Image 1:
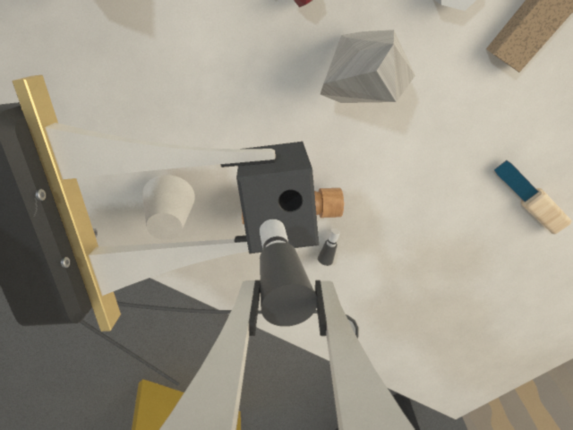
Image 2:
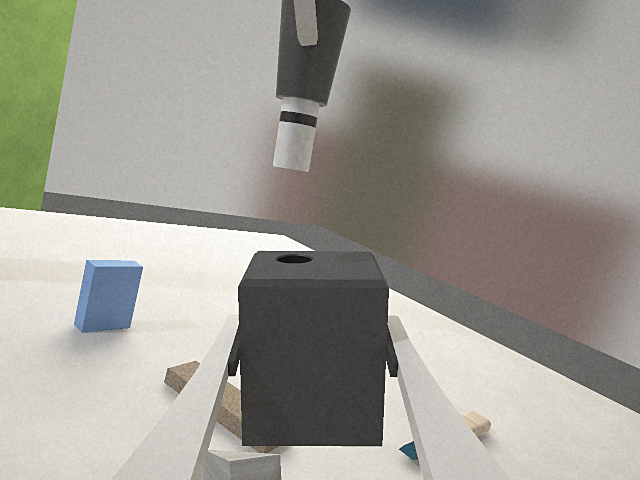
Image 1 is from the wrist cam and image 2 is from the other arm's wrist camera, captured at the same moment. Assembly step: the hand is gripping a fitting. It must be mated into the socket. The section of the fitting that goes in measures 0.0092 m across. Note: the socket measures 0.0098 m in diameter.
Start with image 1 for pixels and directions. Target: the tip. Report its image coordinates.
(271, 229)
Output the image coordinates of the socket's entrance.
(290, 201)
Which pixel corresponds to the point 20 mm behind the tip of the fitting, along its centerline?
(279, 263)
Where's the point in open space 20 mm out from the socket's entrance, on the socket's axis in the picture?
(293, 221)
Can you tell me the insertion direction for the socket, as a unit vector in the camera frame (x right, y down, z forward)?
[-0.06, -0.41, 0.91]
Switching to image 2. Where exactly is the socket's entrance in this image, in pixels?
(294, 258)
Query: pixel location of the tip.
(290, 169)
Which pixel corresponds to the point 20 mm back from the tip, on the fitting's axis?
(303, 88)
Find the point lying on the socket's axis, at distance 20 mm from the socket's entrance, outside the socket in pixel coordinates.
(294, 187)
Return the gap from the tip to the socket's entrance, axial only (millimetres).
25.5
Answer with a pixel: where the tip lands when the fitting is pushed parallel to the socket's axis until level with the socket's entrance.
(290, 266)
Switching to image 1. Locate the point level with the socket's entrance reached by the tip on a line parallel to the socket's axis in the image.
(270, 202)
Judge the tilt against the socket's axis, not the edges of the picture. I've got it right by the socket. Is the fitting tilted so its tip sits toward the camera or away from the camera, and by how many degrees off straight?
Tip toward the camera, 9°
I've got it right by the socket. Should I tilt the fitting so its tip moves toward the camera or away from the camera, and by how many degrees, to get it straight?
Tip away from the camera, 9°
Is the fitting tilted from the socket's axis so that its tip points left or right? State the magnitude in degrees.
5° left
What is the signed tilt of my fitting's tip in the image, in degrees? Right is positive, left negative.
-5°
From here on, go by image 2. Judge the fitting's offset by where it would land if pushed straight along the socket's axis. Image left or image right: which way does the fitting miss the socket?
Image left
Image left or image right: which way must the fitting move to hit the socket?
Image right
